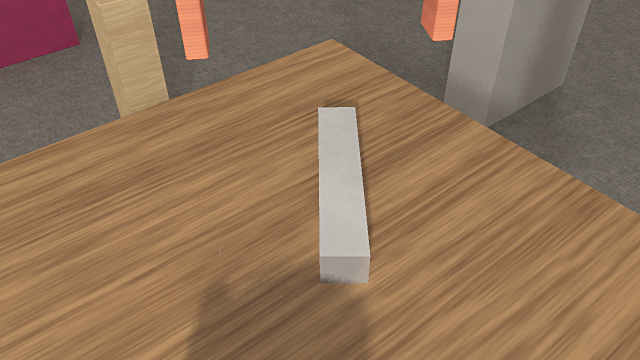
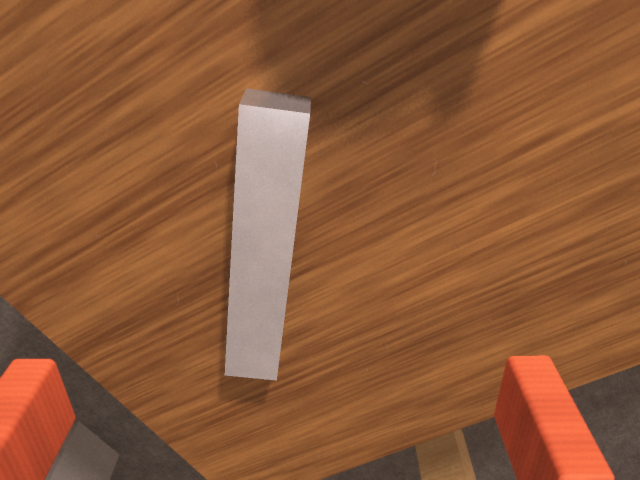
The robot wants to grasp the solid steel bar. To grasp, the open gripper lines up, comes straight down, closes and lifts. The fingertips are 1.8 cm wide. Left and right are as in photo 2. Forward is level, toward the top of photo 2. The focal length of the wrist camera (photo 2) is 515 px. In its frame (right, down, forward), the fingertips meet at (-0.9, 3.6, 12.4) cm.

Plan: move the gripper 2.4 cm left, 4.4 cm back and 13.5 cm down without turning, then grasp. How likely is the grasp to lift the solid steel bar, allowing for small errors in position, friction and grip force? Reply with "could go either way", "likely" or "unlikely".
likely

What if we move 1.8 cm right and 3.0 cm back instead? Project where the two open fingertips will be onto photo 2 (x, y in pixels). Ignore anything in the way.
(162, 468) and (548, 465)

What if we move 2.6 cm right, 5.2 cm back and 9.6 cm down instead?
(244, 308) and (474, 306)

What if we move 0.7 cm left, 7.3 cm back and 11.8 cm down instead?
(186, 315) and (390, 314)

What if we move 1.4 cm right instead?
(123, 389) and (555, 387)
